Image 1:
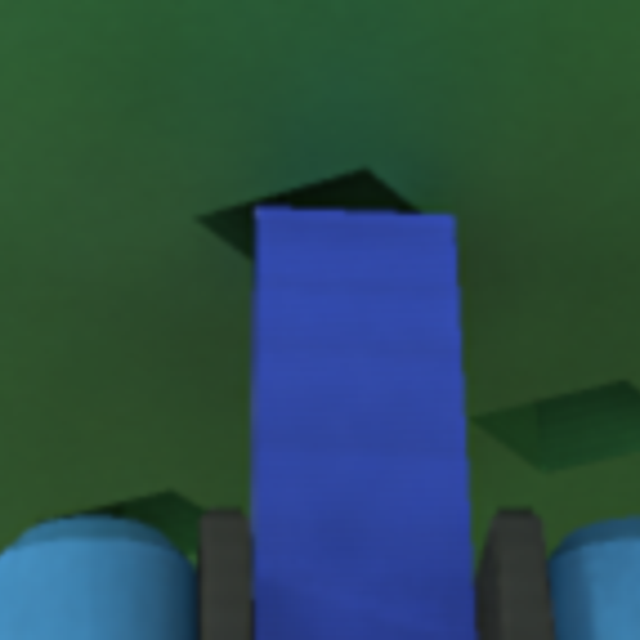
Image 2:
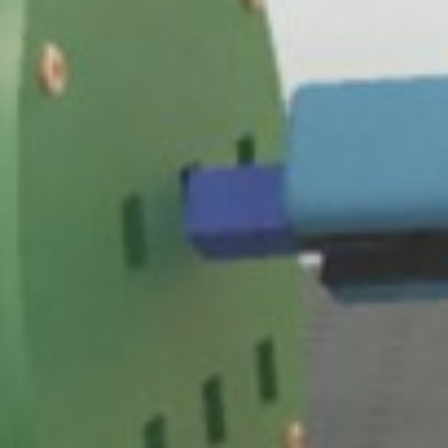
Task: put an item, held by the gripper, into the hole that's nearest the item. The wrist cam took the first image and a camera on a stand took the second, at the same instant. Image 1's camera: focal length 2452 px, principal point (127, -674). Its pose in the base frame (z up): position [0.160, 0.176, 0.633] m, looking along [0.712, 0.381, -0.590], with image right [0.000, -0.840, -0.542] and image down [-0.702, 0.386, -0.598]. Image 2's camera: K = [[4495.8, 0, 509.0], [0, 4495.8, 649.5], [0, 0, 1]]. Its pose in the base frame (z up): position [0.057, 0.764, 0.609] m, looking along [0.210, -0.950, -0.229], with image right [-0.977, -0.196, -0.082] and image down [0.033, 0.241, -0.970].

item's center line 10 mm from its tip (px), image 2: (274, 210)
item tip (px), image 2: (197, 216)
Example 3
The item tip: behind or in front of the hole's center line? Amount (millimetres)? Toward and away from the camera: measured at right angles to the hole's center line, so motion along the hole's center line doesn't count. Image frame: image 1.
behind, 2 mm
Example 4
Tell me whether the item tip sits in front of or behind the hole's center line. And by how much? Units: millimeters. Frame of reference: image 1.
behind, 2 mm
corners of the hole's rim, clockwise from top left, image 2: (180, 170), (199, 160), (206, 230), (187, 241)
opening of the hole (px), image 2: (193, 200)
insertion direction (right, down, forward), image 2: [-0.98, 0.03, 0.21]
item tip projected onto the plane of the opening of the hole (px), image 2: (194, 216)
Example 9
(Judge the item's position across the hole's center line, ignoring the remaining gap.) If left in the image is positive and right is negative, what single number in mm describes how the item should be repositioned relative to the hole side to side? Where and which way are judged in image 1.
+1 mm
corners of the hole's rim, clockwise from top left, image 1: (192, 218), (366, 167), (460, 244), (291, 290)
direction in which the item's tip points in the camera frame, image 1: [0.04, -0.70, 0.71]
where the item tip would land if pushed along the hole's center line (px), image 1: (349, 247)
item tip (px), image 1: (349, 255)
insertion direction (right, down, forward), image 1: [0.00, -0.70, 0.71]
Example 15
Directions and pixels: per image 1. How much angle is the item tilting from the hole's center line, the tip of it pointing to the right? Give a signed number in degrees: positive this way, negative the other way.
3
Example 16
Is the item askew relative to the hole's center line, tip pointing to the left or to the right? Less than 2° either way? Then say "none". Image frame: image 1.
right
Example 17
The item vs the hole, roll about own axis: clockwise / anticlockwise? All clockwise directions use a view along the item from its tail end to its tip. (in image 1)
clockwise
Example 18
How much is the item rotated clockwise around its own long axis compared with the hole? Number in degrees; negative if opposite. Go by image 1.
33
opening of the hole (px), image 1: (327, 231)
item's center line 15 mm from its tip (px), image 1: (357, 607)
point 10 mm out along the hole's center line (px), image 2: (270, 196)
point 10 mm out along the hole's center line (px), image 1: (341, 458)
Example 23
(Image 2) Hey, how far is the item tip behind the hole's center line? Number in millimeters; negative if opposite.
0
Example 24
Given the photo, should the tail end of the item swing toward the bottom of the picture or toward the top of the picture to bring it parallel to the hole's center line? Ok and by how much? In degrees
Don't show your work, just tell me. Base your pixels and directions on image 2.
down, 1°
